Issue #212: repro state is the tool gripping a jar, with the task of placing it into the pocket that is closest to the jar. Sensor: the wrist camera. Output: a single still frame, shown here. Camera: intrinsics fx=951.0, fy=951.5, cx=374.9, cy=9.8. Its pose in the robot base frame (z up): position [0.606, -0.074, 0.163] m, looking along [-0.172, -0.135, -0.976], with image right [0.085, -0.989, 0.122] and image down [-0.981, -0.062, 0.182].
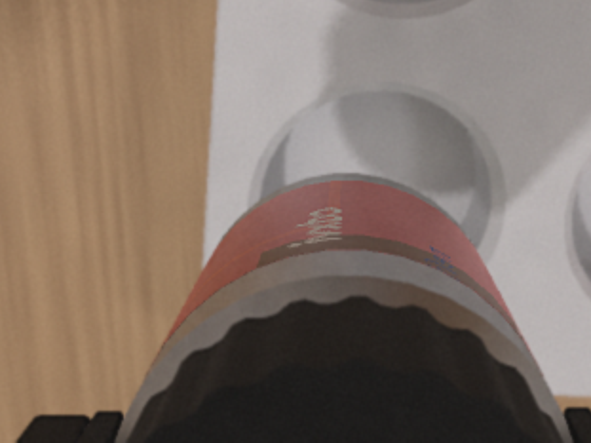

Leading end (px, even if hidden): (345, 317)
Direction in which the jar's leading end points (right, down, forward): [-0.03, -0.01, 1.00]
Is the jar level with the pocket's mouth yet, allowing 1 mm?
No
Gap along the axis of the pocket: 42.6 mm
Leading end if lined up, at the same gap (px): (423, 344)
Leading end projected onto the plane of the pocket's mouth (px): (321, 187)
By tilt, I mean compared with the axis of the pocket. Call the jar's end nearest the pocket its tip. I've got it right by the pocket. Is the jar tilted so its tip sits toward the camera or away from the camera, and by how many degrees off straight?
Tip away from the camera, 11°
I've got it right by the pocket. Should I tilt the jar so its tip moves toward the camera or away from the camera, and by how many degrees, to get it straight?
Tip toward the camera, 11°
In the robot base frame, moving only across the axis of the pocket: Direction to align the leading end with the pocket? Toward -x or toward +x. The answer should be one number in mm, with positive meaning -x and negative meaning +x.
3.3
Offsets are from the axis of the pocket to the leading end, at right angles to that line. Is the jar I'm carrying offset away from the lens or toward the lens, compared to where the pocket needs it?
It's offset toward the lens.
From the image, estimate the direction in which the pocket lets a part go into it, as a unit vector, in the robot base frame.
[0.00, 0.00, -1.00]
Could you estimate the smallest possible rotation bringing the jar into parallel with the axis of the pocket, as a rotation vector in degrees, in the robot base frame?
[6, -10, 0]
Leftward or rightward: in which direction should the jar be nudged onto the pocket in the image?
Rightward
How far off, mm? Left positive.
8.2 mm
